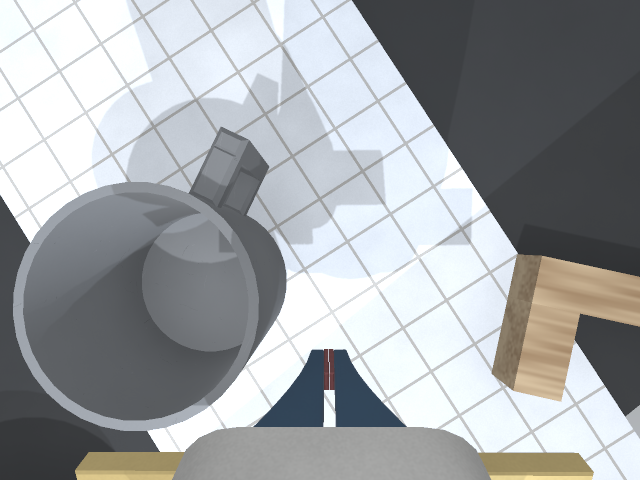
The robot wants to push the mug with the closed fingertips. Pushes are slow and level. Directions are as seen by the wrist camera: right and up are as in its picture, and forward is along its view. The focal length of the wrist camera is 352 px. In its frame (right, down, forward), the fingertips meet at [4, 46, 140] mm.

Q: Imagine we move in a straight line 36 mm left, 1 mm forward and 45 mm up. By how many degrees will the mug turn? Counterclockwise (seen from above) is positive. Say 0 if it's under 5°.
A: 25

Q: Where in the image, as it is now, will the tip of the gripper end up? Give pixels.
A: [238, 242]

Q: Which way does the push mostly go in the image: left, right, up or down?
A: up

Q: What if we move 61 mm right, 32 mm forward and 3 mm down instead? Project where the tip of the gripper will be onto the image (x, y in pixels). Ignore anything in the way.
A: [451, 341]

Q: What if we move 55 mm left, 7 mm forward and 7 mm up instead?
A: [197, 333]
